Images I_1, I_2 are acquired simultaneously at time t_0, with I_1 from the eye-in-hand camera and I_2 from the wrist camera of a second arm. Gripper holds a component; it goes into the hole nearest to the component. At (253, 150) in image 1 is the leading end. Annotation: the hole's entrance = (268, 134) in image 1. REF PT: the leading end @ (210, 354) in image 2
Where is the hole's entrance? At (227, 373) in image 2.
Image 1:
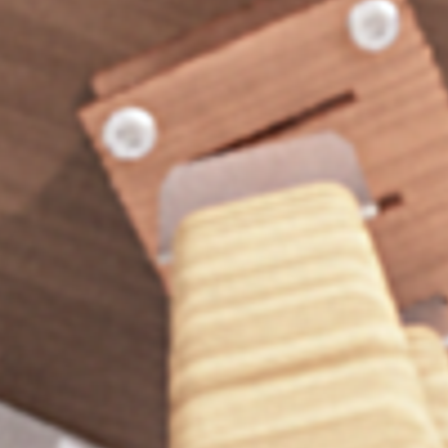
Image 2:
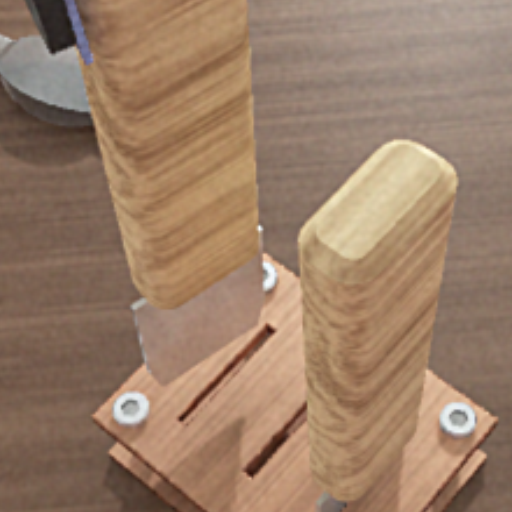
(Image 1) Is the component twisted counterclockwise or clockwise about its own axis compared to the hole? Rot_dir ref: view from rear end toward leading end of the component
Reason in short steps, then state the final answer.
Across its leading end, its midline runs from (177, 167) to (328, 133)
Matched to the hole, that would run from (183, 182) to (323, 118)
So it's rolled about 12° clockwise
Answer: Clockwise
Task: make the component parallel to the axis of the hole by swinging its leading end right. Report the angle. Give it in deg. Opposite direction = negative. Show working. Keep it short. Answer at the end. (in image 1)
Leading end at (253, 150)
50 mm back along its center line: (279, 309)
If it were straight, that would be at (263, 307)
The difference has a component of 16.0 px right
At about 10.21 px/mm, that's 16.0 / 10.21 = 1.6 mm
Its rear end leans asin(1.6 / 50) = 2° that way, so its leading end points left
Answer: 2
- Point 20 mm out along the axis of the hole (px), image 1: (273, 181)
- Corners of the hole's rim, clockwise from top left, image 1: (181, 165), (350, 90), (356, 103), (187, 178)
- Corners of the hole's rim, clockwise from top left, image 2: (267, 324), (275, 330), (185, 424), (177, 418)
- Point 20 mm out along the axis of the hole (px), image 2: (217, 323)
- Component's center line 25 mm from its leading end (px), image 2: (199, 284)
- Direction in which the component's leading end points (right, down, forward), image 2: [-0.01, 0.45, 0.89]
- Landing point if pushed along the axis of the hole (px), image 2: (214, 376)
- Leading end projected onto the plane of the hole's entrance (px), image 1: (252, 130)
